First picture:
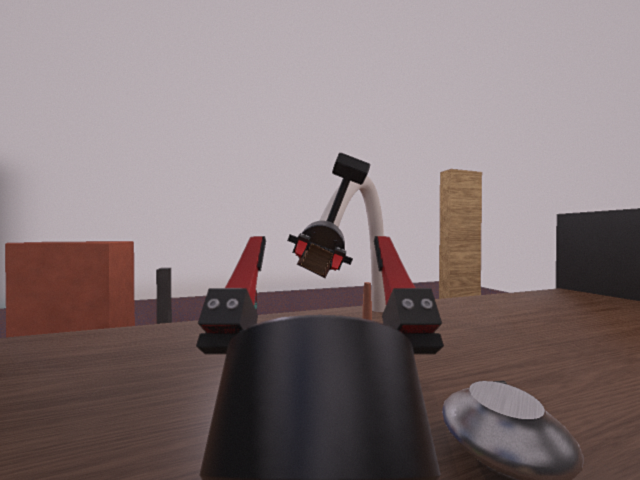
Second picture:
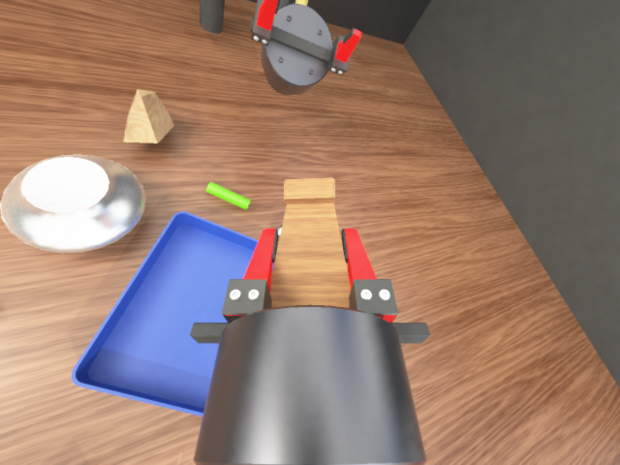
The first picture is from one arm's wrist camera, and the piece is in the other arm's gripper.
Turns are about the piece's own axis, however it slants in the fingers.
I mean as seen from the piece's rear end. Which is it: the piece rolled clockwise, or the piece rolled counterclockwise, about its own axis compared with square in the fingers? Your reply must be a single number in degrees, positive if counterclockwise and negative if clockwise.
5

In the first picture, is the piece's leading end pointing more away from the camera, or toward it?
toward
